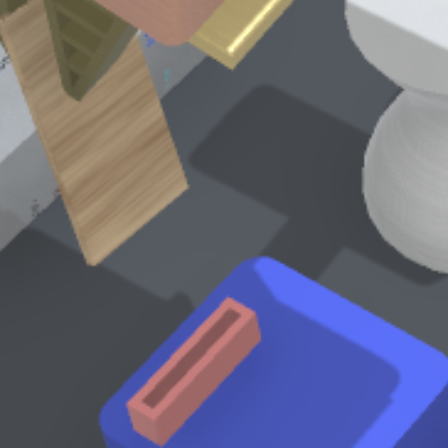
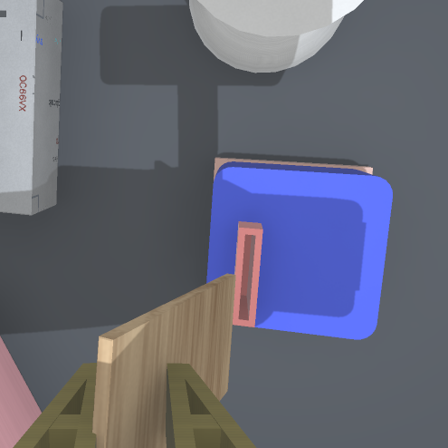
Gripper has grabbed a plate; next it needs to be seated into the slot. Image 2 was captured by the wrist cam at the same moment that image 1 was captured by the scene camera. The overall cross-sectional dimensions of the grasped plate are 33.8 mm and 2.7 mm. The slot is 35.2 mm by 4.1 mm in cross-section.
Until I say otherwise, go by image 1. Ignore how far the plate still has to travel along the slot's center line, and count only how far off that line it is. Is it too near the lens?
No

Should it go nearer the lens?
Yes

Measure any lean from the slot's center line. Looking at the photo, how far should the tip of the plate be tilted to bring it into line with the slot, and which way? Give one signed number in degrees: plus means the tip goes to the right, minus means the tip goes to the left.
-4°

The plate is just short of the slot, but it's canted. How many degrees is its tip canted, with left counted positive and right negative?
-4°

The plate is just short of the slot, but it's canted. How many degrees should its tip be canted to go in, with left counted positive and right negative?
+4°

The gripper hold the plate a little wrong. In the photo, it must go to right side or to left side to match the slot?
Right side

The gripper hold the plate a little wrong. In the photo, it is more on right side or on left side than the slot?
Left side

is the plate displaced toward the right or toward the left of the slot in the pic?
toward the left

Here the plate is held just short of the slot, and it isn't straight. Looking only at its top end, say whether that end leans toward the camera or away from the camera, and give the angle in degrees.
Away from the camera, 18°

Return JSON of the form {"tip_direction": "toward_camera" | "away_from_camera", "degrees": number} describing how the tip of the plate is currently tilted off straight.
{"tip_direction": "toward_camera", "degrees": 18}

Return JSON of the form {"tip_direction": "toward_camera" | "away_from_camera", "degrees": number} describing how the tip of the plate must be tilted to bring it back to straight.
{"tip_direction": "away_from_camera", "degrees": 18}
